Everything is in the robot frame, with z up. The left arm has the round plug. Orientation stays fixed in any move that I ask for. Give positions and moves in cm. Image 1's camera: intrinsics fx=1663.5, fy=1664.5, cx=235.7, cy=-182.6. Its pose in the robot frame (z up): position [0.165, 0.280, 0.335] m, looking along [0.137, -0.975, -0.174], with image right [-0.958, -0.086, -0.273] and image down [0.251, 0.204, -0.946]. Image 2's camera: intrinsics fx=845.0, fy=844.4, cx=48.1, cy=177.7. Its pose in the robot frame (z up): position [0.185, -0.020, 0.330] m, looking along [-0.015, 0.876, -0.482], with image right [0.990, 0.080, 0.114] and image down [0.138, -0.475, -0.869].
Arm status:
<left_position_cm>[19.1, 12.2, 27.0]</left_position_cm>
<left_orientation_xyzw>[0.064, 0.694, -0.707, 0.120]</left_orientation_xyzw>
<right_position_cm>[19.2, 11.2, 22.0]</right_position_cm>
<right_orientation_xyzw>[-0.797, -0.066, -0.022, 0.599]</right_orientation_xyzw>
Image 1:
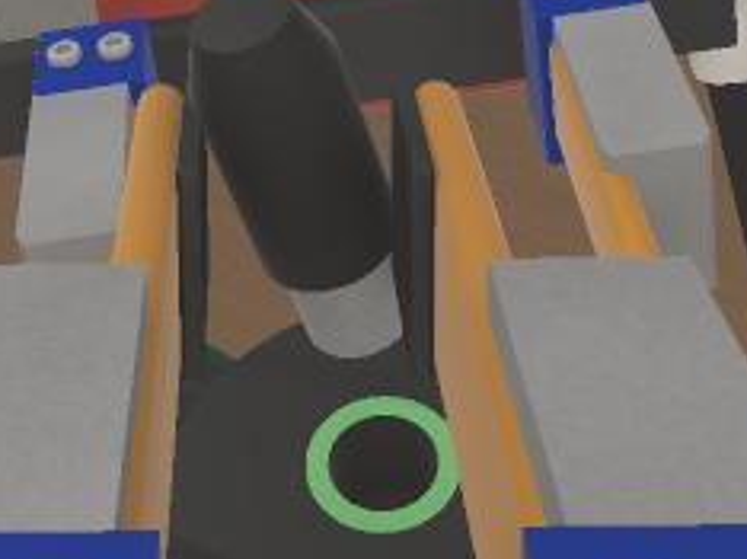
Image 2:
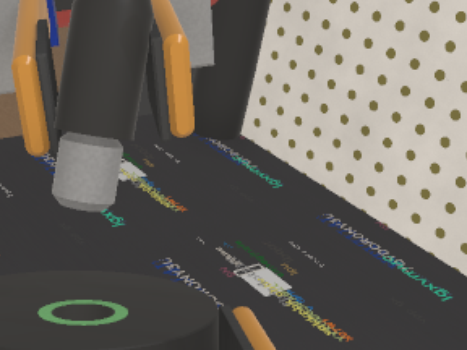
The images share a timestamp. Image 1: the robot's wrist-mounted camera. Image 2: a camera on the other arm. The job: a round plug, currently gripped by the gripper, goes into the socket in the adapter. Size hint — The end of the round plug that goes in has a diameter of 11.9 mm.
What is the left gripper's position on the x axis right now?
19.1
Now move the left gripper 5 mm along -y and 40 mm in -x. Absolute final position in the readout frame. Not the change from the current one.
[15.1, 11.7, 27.0]
